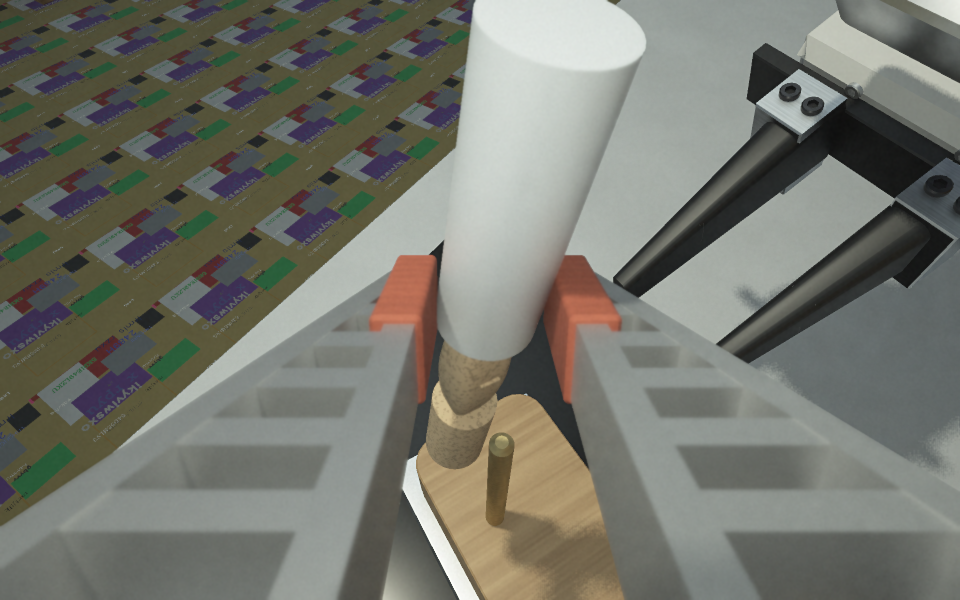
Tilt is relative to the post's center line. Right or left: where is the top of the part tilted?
right
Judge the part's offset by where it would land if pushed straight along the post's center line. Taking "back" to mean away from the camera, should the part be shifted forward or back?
back
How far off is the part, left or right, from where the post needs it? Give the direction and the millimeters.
11.0 mm left
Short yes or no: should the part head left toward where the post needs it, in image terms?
No
